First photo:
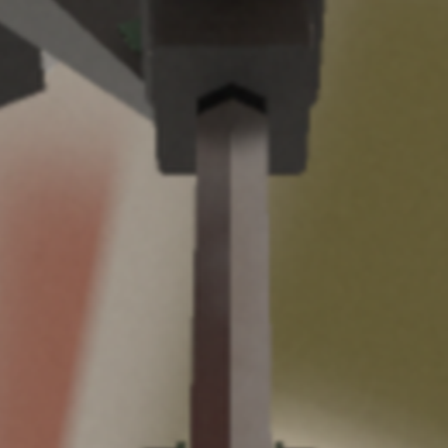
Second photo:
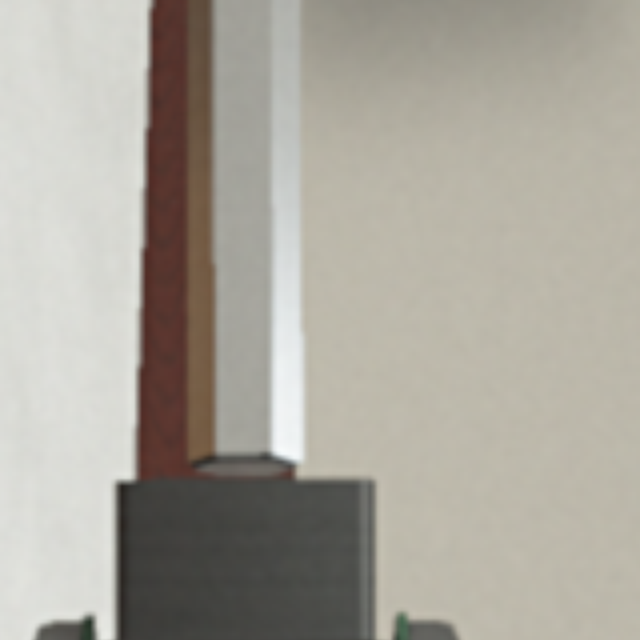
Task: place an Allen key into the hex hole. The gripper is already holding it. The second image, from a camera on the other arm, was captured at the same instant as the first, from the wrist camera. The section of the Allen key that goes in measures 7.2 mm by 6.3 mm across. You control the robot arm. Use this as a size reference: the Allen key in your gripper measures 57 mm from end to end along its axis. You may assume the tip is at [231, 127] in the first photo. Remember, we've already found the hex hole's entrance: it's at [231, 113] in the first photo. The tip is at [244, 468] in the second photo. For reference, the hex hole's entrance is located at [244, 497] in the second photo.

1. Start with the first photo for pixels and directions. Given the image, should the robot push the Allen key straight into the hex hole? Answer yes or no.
Yes. It's lined up and straight, so guide it straight in.
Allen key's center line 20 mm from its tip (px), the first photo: [230, 290]
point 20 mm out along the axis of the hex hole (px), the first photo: [231, 273]
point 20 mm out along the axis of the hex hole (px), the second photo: [243, 189]
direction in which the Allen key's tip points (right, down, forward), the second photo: [0.00, 1.00, -0.07]
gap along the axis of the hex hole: 1.9 mm
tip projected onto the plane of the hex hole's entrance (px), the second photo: [244, 497]
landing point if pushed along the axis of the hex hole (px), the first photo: [231, 113]
